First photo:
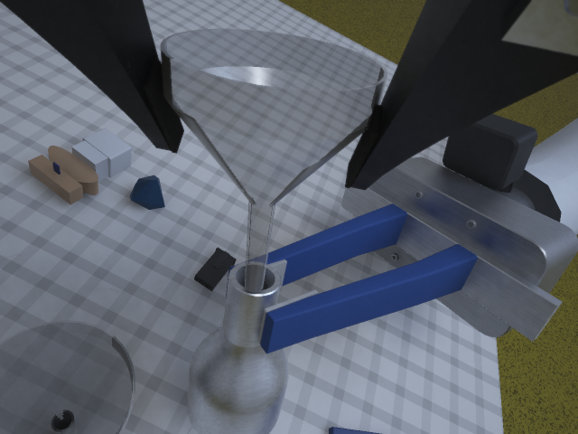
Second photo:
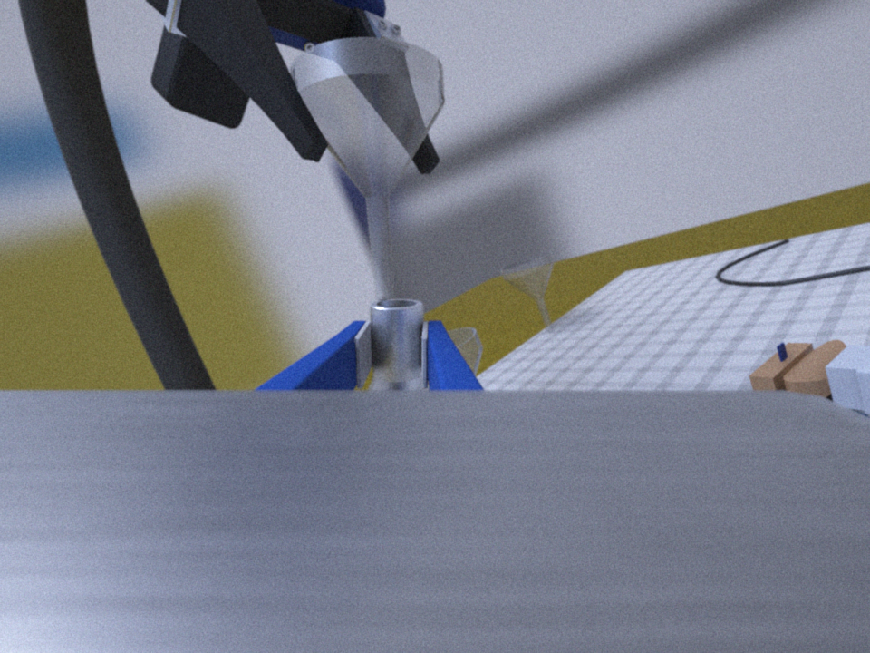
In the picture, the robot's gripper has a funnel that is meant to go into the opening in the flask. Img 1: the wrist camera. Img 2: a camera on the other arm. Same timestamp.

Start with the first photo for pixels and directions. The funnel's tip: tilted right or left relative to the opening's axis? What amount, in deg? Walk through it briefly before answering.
Tip at (253, 285)
50 mm back along its center line: (266, 161)
If it were straight, that would be at (275, 155)
The difference has a component of 7.9 px left
At about 3.49 px/mm, that's 7.9 / 3.49 = 2.3 mm
Its back end leans asin(2.3 / 50) = 3° that way, so its tip points right
=> right, 3°
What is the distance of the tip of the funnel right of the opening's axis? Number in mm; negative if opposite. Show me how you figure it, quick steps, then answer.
Tip at (253, 285), opening at (255, 277)
Gap along the axis ≈ 0.8 mm
Pushed straight in, it lands at (253, 287)
Its miss has a component of 0.2 px left
Scale that way ≈ 2.73 px/mm
Offset = 0.2 / 2.73 = 0.1 mm
=> -0.1
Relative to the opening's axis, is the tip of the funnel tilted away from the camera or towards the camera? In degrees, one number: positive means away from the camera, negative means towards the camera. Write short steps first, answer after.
Tip at (253, 285)
50 mm back along its center line: (266, 161)
If it were straight, that would be at (275, 155)
The difference has a component of 6.7 px towards the camera
At about 1.27 px/mm, that's 6.7 / 1.27 = 5.3 mm
Its back end leans asin(5.3 / 50) = 6° that way, so its tip points away from the camera
=> 6
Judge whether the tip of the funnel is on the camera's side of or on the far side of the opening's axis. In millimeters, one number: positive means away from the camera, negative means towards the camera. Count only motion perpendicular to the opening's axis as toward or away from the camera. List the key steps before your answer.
The first photo: tip at (253, 285), opening at (255, 277)
The second photo: tip at (384, 299), opening at (396, 303)
Let g be the gap along the axis, d the offset away from the first photo's camera, and s the offset to the right in the first photo
s ≈ -0.1 mm
In the first photo it looks -3.2 mm out along the axis: 0.78 g + 0.63 d = -3.2
In the second photo it looks 1.6 mm out along the axis: 0.98 g - 0.12 d - 0.13 s = 1.6
Solving: g = 0.9 mm, d = -6.2 mm
=> -6.2
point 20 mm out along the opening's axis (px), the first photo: (263, 232)
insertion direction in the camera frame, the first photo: [-0.17, 0.85, 0.49]
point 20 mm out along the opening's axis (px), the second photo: (395, 248)
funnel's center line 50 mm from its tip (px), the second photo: (374, 161)
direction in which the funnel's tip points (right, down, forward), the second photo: [0.06, 0.99, 0.14]
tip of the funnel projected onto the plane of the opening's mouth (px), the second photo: (384, 301)
